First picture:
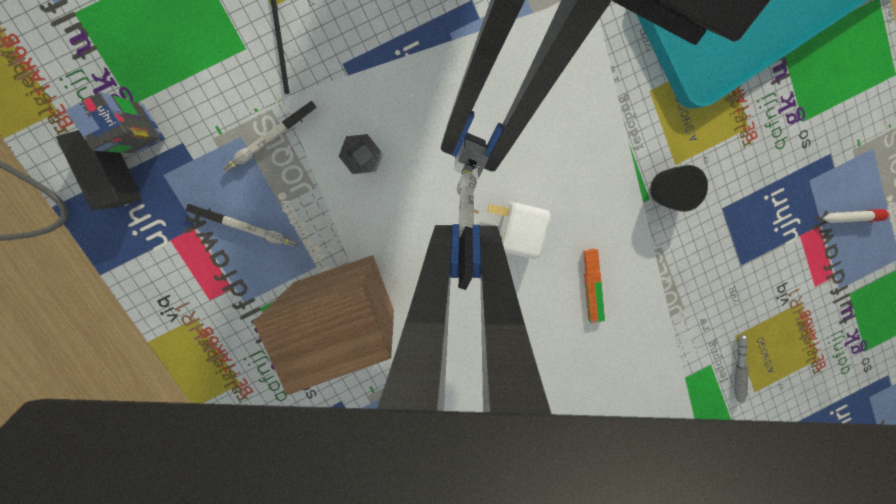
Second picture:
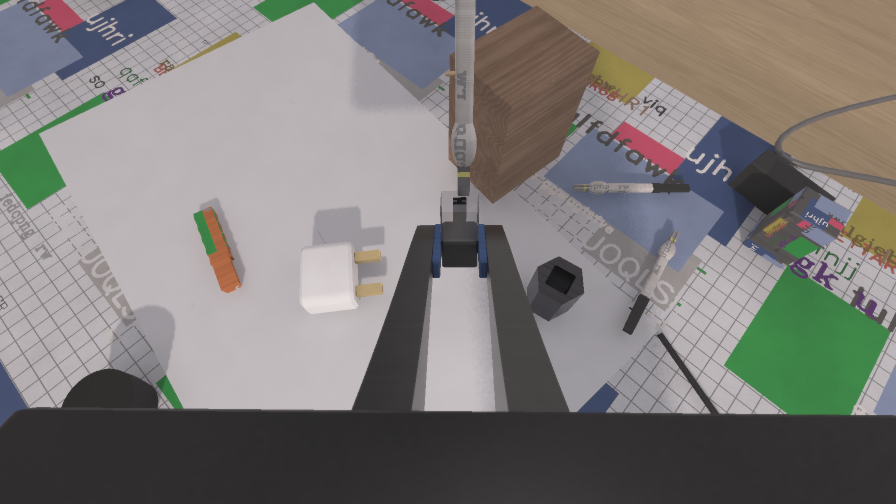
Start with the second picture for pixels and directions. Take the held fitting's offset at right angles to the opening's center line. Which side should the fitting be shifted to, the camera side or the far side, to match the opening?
The camera side, 2.1 mm.
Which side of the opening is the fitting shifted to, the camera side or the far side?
The far side, 2.1 mm.
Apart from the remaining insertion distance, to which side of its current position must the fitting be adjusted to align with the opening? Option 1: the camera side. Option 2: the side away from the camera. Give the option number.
1
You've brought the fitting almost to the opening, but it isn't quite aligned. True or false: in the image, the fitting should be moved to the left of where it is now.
True
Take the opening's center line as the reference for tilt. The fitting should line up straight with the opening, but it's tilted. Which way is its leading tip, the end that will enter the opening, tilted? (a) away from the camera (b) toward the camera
b
